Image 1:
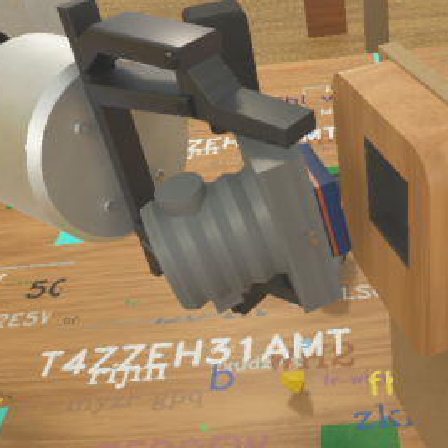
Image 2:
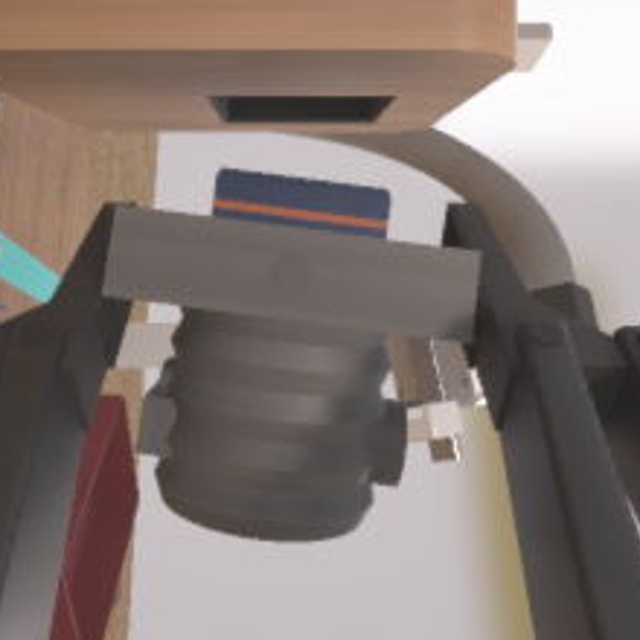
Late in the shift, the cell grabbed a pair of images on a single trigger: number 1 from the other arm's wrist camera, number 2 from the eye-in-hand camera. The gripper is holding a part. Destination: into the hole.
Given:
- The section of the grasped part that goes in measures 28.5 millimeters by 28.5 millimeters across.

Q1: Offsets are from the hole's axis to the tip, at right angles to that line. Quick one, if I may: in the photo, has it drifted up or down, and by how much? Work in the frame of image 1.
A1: Up, 7.4 mm
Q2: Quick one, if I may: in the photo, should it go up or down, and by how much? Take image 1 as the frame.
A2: Down, 7.4 mm
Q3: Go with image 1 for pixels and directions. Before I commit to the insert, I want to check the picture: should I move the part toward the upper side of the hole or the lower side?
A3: Move it toward the lower side in the picture.
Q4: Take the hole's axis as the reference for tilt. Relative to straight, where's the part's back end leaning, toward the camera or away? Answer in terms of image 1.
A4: It's leaning away from the camera.
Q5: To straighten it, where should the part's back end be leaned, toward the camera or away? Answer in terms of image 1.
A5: It should be leaned toward the camera.
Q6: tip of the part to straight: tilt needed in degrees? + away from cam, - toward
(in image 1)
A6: +5°
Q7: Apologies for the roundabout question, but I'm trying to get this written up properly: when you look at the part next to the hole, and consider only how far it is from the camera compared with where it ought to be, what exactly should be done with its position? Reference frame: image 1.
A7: Move it closer to the camera
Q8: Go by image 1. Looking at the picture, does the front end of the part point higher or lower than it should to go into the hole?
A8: higher
